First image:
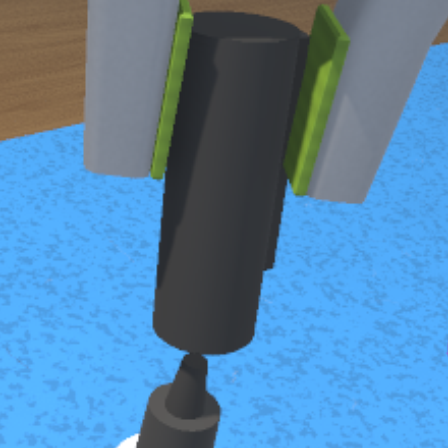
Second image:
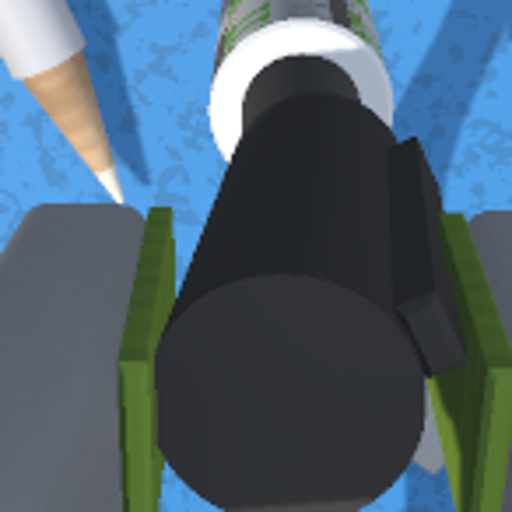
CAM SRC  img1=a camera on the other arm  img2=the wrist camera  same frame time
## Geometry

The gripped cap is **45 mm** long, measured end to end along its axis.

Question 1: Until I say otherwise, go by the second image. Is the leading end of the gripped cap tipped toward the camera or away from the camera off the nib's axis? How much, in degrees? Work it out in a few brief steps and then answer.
If it were straight, the gripped cap would be seen about 22° from end-on
It's seen about 16° from end-on
Its tail end leans 22 - 16 = 6° toward the camera, so its leading end points away from the camera
Answer: 6° away
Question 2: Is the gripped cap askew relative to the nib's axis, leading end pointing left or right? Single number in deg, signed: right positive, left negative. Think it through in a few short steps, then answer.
Leading end at (317, 179)
30 mm back along its center line: (299, 305)
If it were straight, that would be at (332, 345)
The difference has a component of 29.8 px left
At about 14.97 px/mm, that's 29.8 / 14.97 = 2.0 mm
Its tail end leans asin(2.0 / 30) = 4° that way, so its leading end points right
Answer: +4
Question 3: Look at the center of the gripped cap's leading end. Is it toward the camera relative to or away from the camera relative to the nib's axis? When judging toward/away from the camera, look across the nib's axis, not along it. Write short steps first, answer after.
The second image: leading end at (317, 179), nib at (307, 194)
The first image: leading end at (203, 328), nib at (195, 360)
Let g be the gap along the axis, d the offset away from the second image's camera, and s the offset to the right in the second image
s ≈ 1.1 mm
In the second image it looks -1.2 mm out along the axis: 0.38 g + 0.92 d - 0.01 s = -1.2
In the first image it looks 4.9 mm out along the axis: 0.8 g - 0.56 d + 0.2 s = 4.9
Solving: g = 3.8 mm, d = -2.9 mm
Answer: Toward
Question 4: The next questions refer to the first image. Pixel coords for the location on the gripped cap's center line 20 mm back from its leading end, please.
(217, 207)
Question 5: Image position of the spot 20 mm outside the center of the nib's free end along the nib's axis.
(221, 248)
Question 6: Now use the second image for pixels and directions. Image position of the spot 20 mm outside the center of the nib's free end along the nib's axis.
(313, 292)
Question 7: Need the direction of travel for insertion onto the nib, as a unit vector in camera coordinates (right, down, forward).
[0.02, -0.48, 0.88]
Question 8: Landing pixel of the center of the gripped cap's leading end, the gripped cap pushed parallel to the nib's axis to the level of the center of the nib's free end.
(316, 163)
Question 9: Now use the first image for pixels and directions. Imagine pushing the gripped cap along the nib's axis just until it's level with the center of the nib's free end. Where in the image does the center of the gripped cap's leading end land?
(198, 348)
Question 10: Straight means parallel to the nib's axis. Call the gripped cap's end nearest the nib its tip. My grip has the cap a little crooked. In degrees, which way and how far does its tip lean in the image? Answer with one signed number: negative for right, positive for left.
-6°
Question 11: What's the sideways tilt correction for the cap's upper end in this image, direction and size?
Right, 6°
